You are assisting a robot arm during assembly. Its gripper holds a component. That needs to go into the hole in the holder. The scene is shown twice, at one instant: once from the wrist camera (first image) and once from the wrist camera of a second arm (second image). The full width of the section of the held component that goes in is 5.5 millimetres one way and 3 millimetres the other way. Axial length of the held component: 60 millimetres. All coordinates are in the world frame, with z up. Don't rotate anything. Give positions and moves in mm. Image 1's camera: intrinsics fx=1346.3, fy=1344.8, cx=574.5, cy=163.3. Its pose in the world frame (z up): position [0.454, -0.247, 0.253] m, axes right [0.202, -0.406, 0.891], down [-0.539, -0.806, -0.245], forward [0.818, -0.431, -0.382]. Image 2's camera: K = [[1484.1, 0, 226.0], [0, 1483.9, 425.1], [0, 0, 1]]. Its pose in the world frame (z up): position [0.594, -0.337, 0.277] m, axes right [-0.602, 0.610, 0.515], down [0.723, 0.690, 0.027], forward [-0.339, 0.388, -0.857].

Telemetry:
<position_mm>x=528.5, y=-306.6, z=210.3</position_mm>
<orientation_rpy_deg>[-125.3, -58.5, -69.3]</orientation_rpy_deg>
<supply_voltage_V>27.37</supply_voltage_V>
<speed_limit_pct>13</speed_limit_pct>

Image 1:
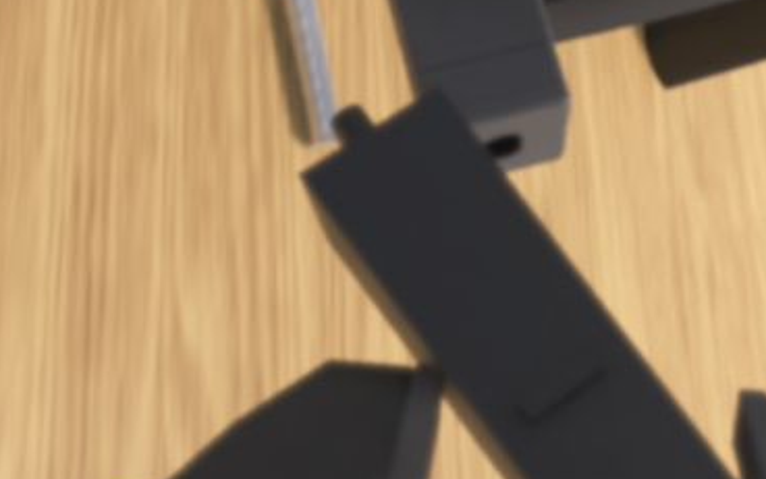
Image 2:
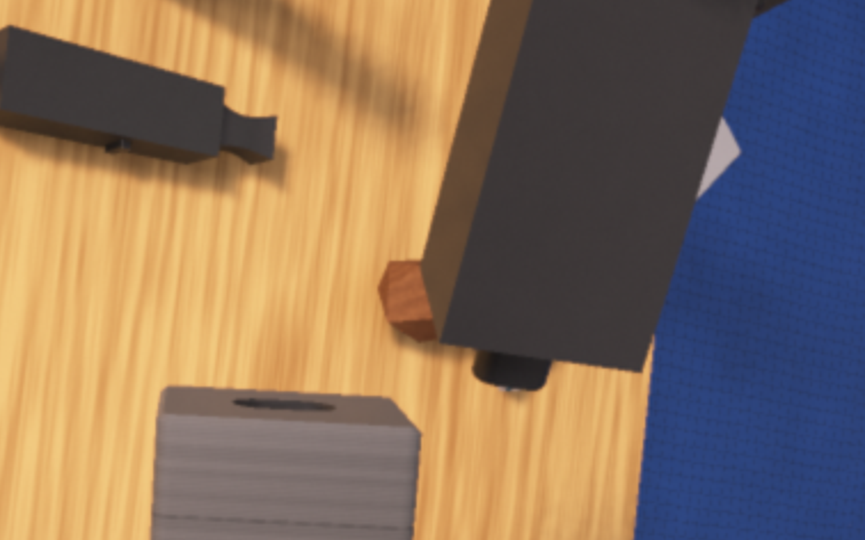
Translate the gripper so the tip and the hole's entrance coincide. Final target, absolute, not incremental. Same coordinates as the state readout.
x=544.8, y=-320.8, z=213.4
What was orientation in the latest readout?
[-125.3, -58.5, -69.3]
